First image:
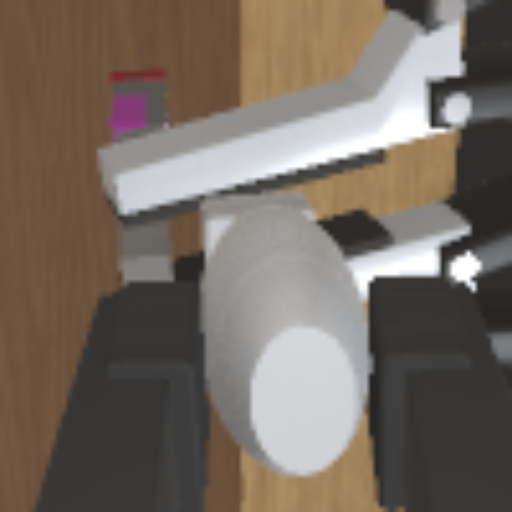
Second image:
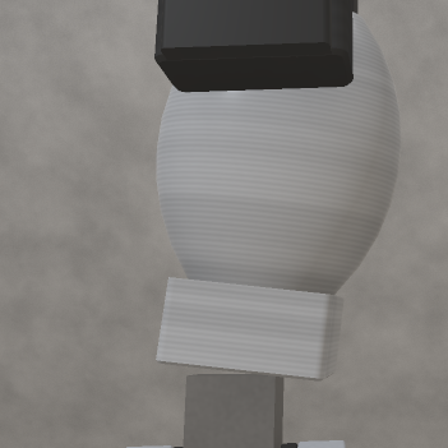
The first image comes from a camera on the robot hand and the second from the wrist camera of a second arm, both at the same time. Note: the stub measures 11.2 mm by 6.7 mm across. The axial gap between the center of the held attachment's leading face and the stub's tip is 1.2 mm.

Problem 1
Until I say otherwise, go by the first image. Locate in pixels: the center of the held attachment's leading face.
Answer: [255, 259]

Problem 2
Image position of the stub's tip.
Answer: [149, 294]

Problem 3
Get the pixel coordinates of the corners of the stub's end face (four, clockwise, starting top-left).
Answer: [120, 258], [171, 254], [176, 329], [127, 333]

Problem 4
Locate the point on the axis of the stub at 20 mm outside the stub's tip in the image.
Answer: [153, 372]

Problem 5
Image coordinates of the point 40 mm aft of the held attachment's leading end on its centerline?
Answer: [300, 392]

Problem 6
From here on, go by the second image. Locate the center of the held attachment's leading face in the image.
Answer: [250, 368]

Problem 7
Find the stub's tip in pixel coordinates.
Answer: [236, 374]

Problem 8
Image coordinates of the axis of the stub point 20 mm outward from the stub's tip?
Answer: [242, 221]

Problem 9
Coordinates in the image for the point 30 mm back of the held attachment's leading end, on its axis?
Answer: [285, 111]

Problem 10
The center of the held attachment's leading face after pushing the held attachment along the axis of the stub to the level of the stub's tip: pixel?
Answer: [250, 379]

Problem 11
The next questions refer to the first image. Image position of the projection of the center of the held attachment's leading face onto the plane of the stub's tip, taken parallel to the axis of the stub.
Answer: [254, 255]

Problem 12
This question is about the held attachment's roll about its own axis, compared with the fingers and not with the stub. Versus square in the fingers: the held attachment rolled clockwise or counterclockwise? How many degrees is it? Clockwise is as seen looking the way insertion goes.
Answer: Counterclockwise, 1°

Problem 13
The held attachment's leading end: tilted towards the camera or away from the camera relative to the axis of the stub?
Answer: Away

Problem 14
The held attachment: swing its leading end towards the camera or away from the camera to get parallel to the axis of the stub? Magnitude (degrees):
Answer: Towards, 6°

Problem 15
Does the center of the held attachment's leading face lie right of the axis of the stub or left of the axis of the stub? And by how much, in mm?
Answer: Right, 14.6 mm

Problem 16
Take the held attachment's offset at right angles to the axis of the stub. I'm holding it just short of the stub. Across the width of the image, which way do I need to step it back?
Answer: To the left.

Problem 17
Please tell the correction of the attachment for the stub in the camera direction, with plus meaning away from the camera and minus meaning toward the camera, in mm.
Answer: +3.8 mm

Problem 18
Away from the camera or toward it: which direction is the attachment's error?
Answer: Toward the camera.

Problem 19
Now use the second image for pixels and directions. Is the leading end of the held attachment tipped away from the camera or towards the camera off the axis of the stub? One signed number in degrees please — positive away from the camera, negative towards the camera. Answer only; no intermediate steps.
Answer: 2

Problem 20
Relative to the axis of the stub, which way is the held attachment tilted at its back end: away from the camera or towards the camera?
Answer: Towards
